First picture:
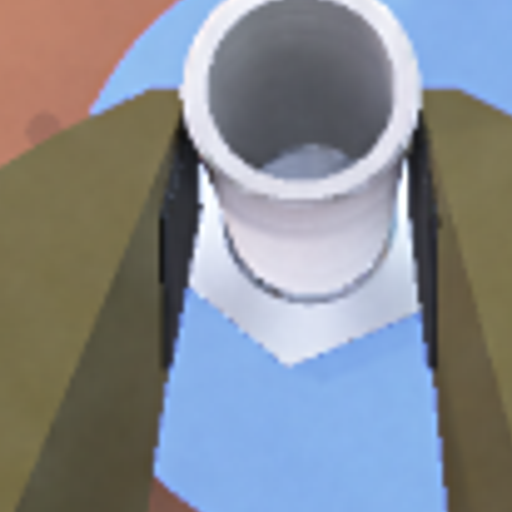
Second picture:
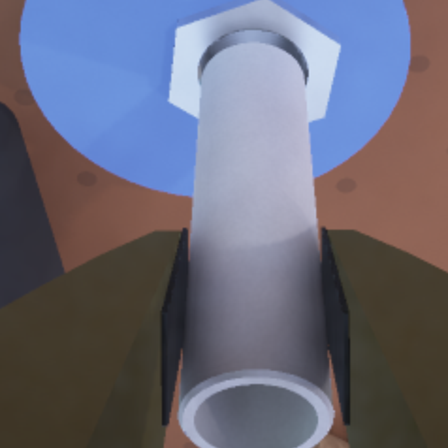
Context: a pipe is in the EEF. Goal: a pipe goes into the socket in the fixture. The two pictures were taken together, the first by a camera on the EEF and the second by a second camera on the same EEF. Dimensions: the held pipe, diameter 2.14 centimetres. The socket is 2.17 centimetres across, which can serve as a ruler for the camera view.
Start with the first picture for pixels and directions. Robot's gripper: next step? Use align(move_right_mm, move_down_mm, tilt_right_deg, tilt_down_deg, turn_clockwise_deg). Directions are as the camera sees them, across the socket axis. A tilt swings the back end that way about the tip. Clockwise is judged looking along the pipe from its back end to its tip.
align(0.0, 0.0, 0, 0, 0)

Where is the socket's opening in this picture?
(309, 213)

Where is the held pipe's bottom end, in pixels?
(309, 209)

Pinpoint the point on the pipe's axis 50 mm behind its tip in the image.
(304, 134)

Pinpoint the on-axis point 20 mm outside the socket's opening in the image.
(308, 188)

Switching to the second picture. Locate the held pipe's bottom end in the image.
(252, 84)

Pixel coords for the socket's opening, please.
(252, 74)

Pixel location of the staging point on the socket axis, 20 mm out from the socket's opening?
(253, 140)

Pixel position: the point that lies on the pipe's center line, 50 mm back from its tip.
(254, 288)

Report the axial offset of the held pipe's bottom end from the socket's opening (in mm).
3 mm

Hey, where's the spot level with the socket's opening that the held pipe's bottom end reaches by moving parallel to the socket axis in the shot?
(252, 74)

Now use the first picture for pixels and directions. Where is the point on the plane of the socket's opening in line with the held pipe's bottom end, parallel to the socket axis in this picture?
(309, 213)
